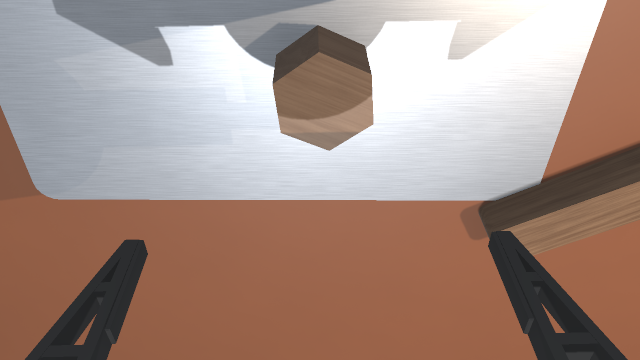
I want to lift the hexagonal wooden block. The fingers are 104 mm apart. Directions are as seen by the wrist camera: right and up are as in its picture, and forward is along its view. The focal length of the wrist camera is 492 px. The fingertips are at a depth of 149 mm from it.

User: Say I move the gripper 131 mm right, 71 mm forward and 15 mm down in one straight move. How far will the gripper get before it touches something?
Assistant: All the way

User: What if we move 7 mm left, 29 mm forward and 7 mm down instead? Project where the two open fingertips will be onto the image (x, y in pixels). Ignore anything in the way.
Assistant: (156, 254) and (443, 247)

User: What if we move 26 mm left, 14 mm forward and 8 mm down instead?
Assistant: (82, 265) and (395, 258)

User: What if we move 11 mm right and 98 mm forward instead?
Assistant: (237, 219) and (445, 214)

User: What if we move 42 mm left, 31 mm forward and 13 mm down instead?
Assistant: (61, 271) and (345, 264)

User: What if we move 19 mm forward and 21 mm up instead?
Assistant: (166, 178) and (470, 171)

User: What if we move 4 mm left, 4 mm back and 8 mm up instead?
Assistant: (128, 220) and (480, 212)
